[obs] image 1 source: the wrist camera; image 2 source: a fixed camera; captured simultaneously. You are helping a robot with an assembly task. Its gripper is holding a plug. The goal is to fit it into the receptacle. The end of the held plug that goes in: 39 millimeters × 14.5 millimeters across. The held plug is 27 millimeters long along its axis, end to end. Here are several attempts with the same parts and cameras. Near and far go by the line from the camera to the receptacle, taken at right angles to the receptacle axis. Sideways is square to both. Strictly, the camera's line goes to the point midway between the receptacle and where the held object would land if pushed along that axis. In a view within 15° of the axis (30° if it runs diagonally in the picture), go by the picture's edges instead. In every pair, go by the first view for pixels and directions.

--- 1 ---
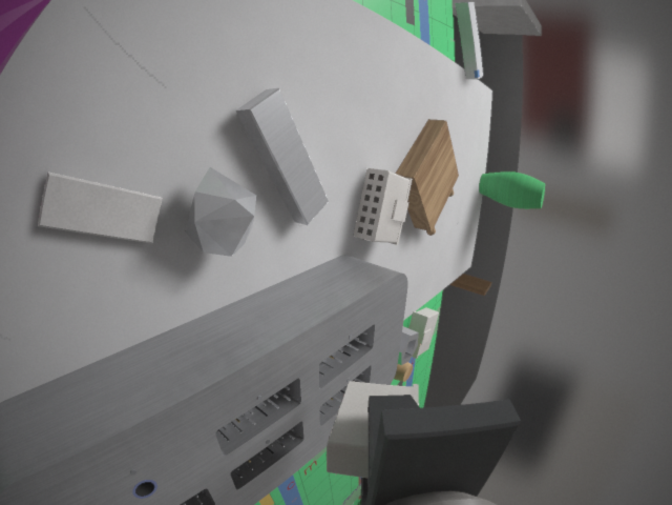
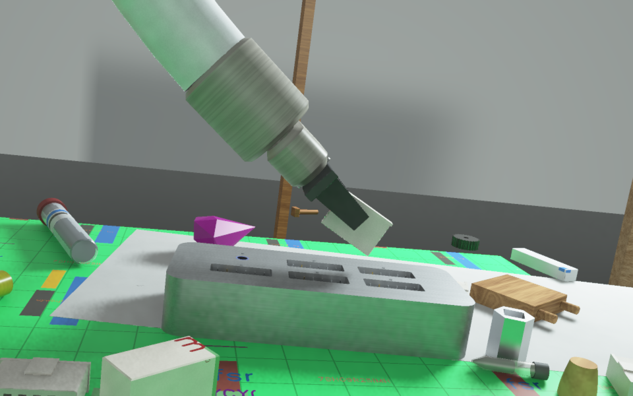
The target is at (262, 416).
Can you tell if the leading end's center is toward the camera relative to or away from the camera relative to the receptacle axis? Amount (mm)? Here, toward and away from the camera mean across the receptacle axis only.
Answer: 9 mm away

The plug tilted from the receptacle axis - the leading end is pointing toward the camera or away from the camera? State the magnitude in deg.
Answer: 13° toward
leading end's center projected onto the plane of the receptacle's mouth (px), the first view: (296, 395)
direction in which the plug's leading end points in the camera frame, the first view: [-0.98, -0.06, 0.20]
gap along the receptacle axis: 22 mm

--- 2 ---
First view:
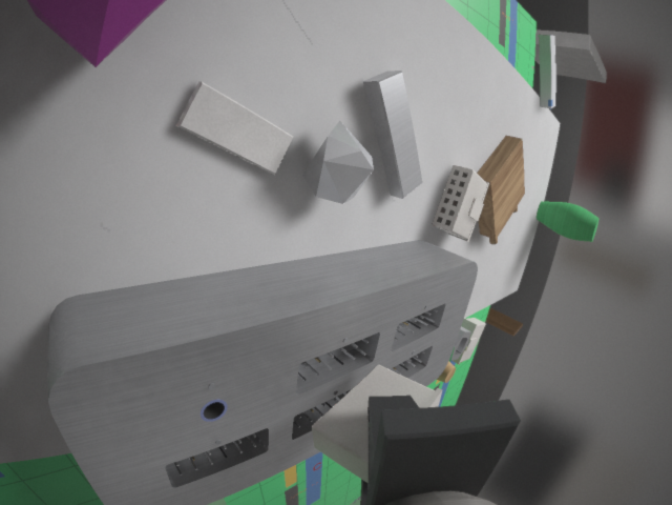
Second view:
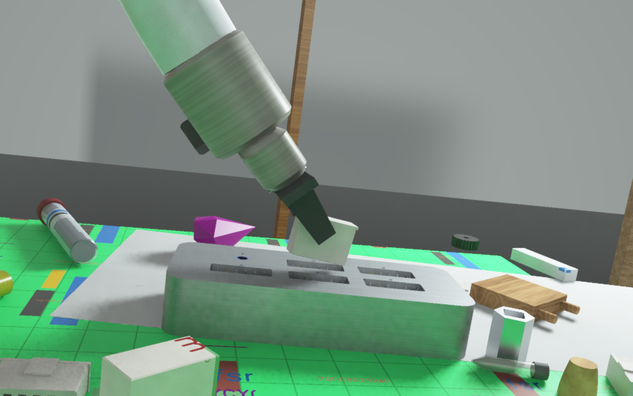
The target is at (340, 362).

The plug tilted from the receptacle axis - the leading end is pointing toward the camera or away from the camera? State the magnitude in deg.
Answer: 3° toward
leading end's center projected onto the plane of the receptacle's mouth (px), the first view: (331, 390)
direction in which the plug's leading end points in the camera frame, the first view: [-0.76, -0.25, 0.60]
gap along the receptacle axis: 10 mm

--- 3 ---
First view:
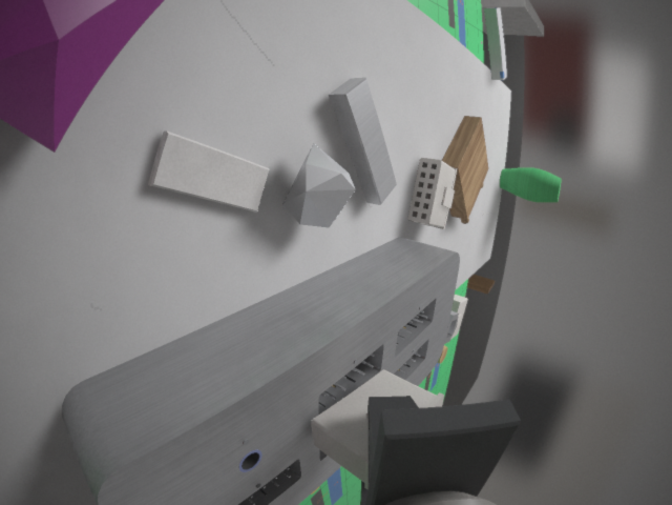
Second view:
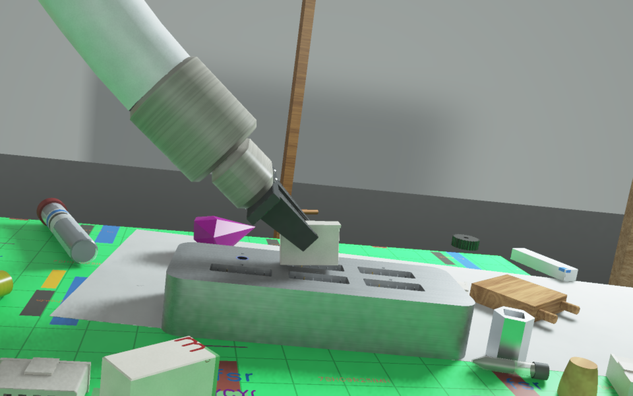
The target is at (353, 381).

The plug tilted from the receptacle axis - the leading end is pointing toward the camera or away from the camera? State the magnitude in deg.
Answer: 7° away
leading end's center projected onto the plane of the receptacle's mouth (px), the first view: (343, 402)
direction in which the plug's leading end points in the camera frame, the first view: [-0.70, -0.20, 0.69]
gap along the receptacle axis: 3 mm

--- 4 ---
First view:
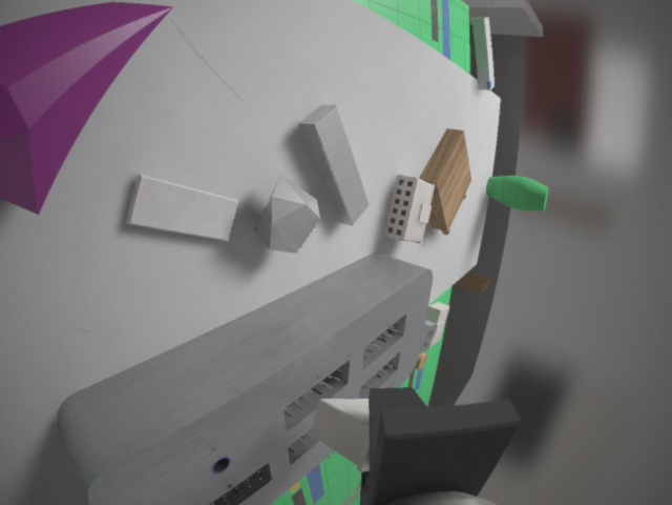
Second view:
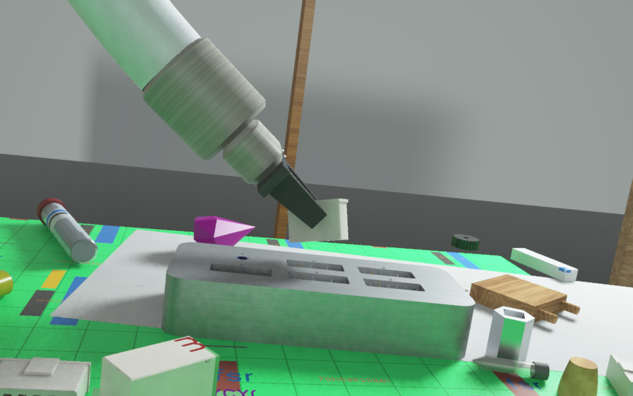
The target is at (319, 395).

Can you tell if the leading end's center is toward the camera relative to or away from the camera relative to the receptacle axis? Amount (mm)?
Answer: 0 mm

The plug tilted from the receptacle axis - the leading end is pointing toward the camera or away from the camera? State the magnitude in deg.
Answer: 18° away
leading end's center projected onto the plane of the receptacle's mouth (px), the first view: (319, 395)
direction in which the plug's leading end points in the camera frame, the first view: [-0.64, -0.04, 0.77]
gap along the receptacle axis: 17 mm

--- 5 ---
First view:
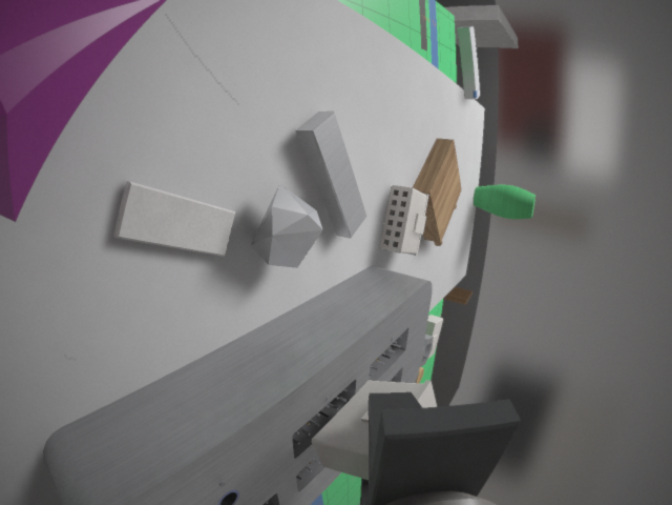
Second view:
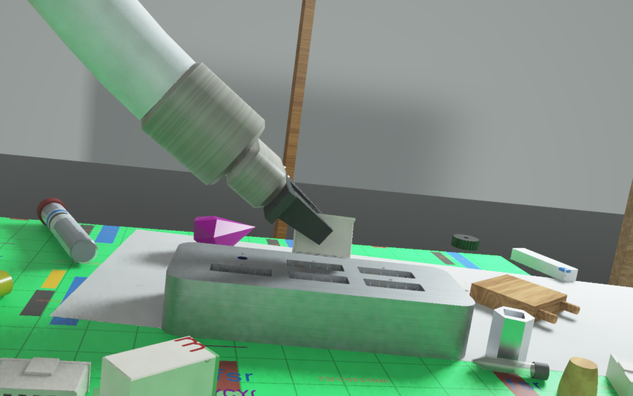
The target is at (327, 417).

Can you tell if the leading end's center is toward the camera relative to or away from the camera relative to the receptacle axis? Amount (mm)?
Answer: 2 mm away

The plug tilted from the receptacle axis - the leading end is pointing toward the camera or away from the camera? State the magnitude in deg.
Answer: 17° away
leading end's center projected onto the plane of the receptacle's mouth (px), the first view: (331, 413)
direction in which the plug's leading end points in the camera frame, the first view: [-0.77, 0.15, 0.62]
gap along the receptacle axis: 8 mm

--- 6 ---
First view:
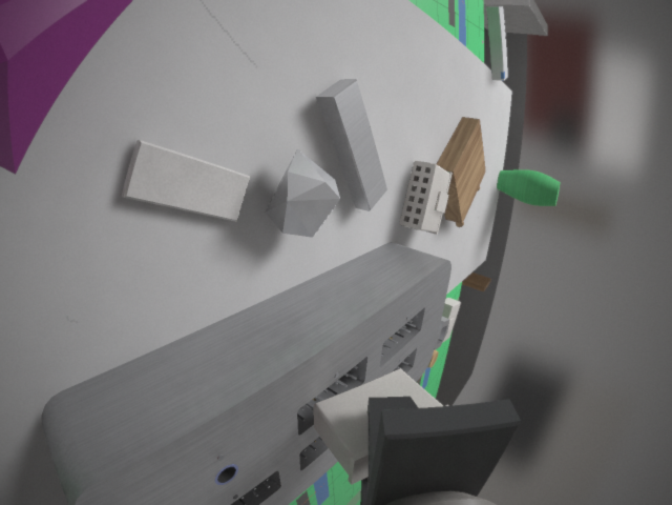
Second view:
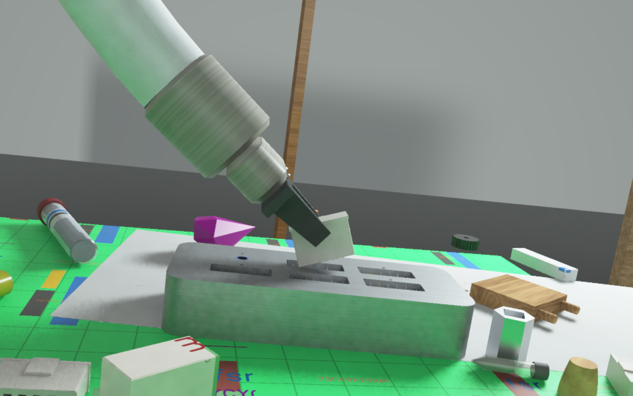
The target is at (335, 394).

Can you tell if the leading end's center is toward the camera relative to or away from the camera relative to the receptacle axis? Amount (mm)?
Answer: 6 mm away

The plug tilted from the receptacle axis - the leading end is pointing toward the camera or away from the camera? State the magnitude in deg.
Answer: 13° away
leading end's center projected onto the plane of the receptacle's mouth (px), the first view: (345, 390)
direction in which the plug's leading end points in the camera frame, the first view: [-0.50, -0.34, 0.79]
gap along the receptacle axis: 7 mm
